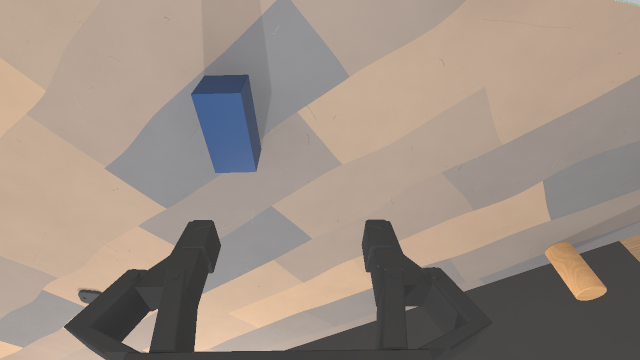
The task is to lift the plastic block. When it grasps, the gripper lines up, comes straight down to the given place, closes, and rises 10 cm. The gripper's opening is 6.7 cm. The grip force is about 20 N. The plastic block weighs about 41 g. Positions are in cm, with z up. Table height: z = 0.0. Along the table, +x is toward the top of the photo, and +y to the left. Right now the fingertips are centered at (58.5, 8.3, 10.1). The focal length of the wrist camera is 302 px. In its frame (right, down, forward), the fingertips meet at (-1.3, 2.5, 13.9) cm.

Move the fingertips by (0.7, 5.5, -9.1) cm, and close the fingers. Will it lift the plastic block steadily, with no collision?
Yes
